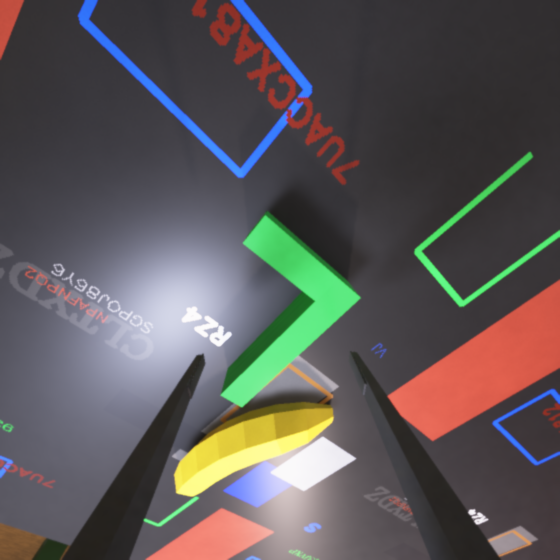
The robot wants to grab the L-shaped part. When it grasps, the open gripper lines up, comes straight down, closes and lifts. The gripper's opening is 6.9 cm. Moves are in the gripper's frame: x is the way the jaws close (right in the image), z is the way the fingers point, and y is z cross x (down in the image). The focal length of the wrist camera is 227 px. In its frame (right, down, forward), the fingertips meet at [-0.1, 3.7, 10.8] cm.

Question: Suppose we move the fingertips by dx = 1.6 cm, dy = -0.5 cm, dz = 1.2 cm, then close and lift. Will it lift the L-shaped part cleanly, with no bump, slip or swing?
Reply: No

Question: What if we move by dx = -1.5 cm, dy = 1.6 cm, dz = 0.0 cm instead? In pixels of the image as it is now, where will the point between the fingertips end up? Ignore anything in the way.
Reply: [247, 382]

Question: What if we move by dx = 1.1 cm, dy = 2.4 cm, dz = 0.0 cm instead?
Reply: [299, 394]

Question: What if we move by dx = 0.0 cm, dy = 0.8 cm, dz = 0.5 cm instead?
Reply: [277, 362]

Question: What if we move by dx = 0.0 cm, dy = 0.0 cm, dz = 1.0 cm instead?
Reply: [277, 343]

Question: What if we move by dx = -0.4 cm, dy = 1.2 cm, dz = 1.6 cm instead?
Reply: [270, 354]
